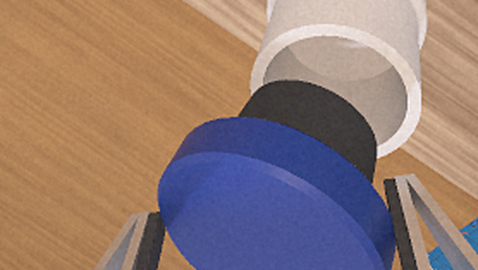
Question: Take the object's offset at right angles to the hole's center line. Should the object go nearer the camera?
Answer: Yes
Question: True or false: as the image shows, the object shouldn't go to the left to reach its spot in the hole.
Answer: True
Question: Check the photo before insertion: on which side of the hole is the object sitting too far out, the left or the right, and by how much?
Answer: The left, 3.3 mm
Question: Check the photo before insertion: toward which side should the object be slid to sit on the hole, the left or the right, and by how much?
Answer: The right, 3.3 mm
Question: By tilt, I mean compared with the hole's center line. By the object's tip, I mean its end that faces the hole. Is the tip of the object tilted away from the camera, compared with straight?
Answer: No
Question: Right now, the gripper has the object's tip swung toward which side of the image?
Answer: Right
